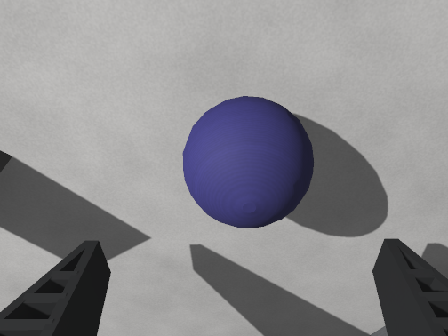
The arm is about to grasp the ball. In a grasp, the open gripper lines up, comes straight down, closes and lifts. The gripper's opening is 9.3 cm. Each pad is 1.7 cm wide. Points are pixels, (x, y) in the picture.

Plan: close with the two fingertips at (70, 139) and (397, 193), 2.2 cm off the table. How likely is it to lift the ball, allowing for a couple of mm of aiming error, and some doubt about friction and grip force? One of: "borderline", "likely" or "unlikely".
likely
